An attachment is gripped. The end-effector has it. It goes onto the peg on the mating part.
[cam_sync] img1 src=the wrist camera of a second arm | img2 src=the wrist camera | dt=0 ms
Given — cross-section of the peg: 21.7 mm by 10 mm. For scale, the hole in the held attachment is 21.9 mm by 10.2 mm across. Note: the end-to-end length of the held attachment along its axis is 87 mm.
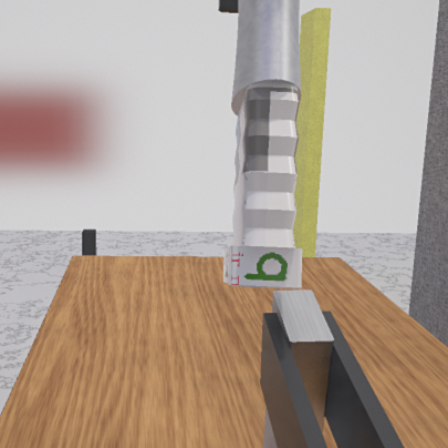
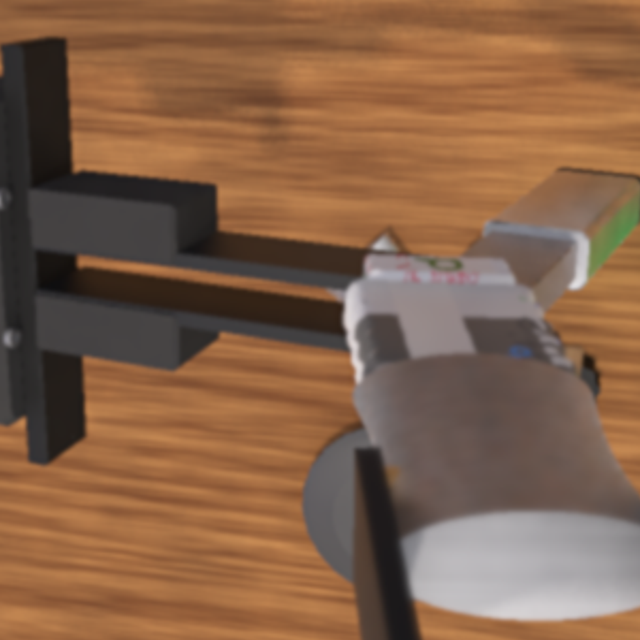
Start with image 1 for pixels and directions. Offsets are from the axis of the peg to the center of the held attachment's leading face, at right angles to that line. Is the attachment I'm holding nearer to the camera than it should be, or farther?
It's nearer than it should be.

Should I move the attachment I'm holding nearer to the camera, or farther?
I should move it farther.

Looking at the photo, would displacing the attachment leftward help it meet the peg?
No

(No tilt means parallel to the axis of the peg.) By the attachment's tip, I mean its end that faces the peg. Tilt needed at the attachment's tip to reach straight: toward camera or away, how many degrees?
Away, 29°

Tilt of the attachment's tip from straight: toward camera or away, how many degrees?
Toward, 29°

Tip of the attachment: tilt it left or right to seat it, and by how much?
Left by 2°
